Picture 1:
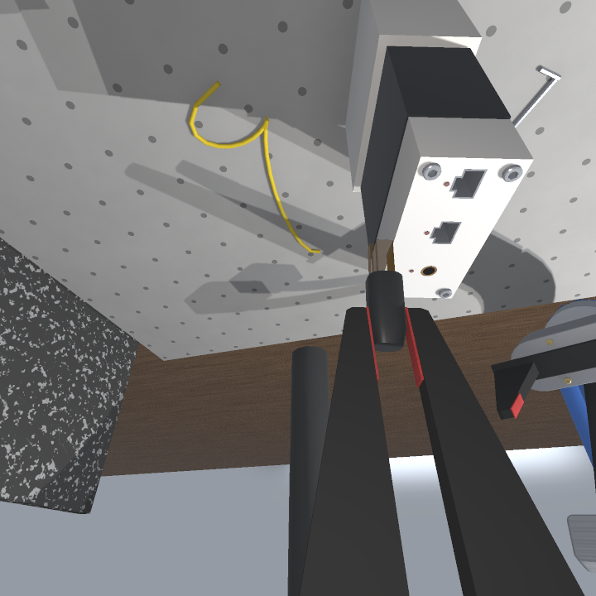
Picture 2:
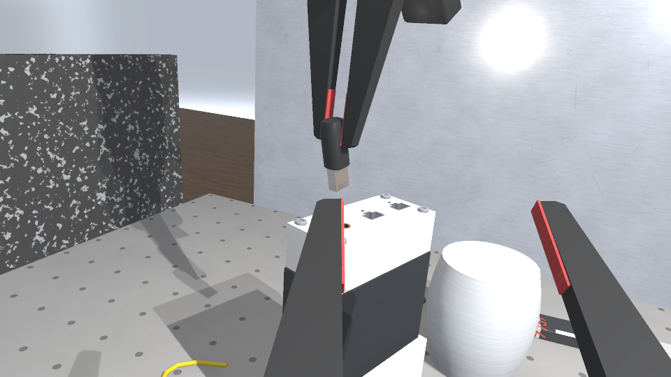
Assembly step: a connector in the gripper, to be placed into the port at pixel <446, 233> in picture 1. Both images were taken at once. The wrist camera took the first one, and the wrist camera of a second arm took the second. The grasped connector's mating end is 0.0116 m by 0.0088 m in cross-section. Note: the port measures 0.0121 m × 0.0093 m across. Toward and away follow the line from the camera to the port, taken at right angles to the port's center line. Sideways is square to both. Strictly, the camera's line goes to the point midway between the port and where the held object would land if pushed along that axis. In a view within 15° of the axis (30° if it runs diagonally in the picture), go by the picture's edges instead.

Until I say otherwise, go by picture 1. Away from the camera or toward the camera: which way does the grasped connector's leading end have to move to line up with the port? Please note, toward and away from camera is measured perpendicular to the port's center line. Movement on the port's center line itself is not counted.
Away

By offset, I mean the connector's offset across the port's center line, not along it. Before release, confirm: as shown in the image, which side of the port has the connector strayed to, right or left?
Left

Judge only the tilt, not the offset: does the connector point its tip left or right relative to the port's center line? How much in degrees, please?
Right, 6°

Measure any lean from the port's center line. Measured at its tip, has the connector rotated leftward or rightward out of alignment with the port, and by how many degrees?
Rightward, 6°

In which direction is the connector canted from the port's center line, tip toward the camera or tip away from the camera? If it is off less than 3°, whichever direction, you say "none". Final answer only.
Toward

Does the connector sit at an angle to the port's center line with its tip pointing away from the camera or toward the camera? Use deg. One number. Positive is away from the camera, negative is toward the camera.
-10

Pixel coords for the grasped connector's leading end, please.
(381, 246)

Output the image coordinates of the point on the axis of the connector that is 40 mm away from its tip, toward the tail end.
(386, 337)

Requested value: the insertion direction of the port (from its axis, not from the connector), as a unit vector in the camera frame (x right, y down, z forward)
[0.01, -0.81, 0.59]

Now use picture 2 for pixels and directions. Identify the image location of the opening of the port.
(373, 215)

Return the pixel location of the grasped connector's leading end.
(339, 187)

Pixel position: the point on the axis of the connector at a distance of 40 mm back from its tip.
(332, 126)

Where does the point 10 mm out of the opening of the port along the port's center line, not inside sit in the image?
(375, 199)

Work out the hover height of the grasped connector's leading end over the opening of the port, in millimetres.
9.2 mm

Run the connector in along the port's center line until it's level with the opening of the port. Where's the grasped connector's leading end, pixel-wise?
(338, 201)

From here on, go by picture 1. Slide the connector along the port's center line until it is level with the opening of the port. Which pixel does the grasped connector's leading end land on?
(379, 231)

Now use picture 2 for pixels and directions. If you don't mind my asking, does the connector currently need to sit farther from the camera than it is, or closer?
closer

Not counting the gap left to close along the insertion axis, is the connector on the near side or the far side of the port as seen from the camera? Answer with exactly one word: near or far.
far
